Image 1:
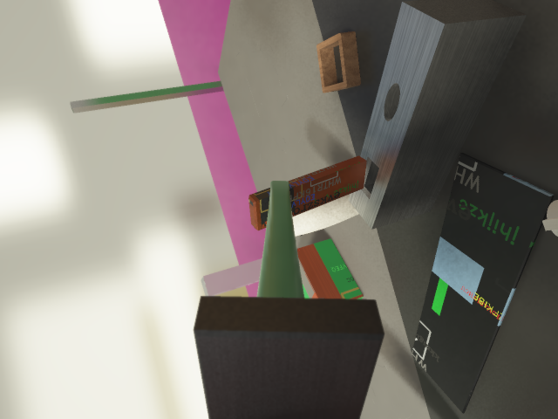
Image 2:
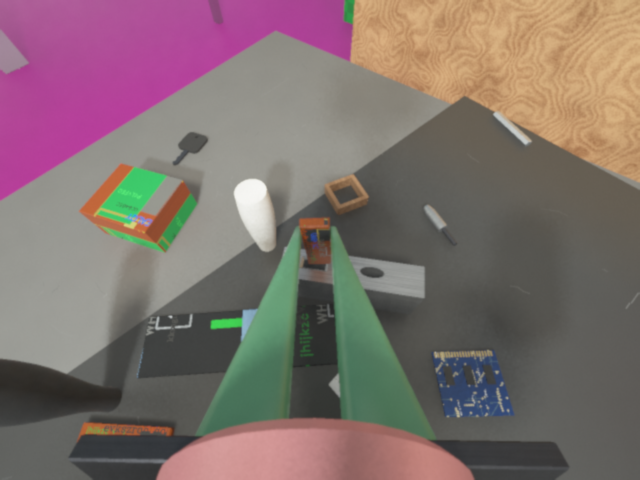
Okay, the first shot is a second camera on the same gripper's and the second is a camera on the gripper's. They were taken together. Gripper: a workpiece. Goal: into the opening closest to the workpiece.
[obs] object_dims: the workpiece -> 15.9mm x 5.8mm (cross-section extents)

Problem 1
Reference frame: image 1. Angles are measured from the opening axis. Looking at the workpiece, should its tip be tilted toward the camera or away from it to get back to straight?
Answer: toward

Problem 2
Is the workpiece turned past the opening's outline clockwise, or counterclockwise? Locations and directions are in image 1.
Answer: counterclockwise

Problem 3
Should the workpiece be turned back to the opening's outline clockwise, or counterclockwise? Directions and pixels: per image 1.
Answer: clockwise

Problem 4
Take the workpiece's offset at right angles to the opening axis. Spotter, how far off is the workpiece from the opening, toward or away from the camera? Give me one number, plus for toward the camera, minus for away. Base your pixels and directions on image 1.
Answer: +1.7 mm

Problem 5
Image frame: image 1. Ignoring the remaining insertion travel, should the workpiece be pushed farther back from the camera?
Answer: Yes.

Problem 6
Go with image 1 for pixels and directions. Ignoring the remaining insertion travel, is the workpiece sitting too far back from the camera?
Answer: No.

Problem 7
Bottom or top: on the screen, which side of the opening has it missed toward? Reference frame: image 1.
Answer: top

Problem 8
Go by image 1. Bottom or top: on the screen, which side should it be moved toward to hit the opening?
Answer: bottom

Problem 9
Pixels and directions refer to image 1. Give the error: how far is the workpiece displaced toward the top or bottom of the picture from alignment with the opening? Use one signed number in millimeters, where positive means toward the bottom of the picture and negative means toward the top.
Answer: -3.9 mm

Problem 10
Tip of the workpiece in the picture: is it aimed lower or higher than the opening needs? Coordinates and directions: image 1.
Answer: higher
